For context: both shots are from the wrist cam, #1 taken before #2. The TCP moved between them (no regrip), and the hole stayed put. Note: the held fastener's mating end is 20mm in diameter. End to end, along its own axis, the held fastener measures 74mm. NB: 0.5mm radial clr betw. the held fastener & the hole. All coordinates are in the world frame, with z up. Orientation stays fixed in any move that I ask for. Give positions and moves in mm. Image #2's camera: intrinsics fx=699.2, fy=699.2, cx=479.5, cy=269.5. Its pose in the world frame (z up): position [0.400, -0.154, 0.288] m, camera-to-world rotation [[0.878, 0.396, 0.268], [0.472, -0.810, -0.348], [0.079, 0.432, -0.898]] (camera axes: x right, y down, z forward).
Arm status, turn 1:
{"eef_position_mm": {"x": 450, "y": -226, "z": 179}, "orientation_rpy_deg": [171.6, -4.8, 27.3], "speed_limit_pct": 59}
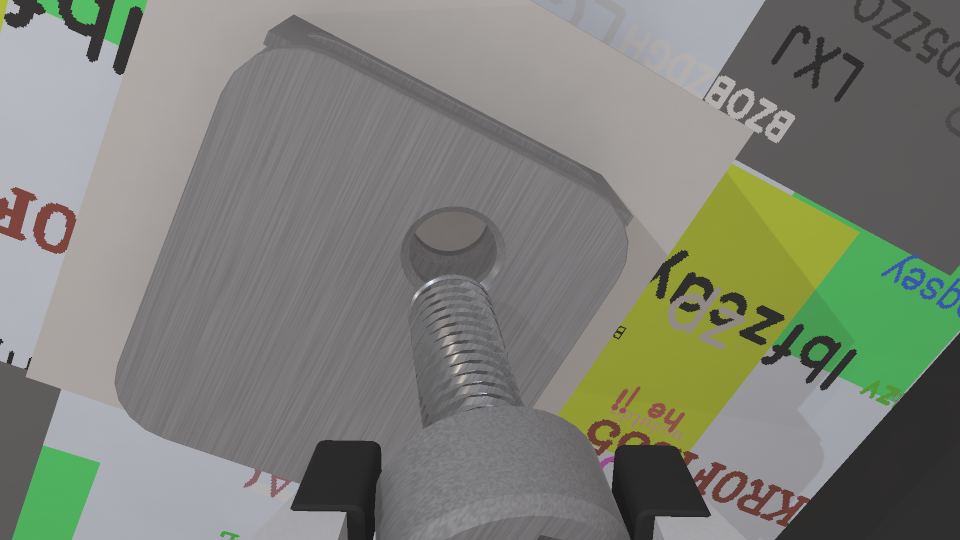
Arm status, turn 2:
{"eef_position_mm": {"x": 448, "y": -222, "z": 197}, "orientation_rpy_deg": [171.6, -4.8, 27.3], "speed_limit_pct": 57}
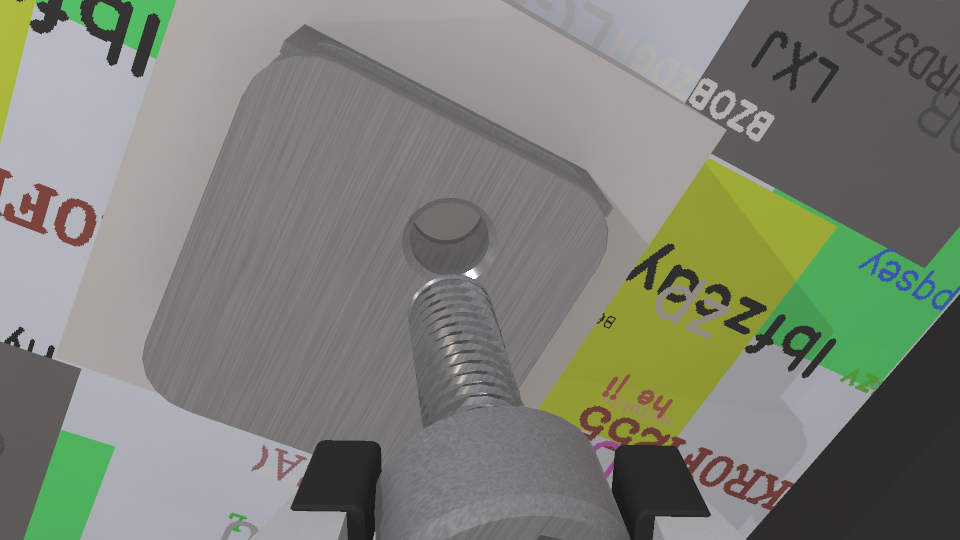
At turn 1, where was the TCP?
{"x": 450, "y": -226, "z": 179}
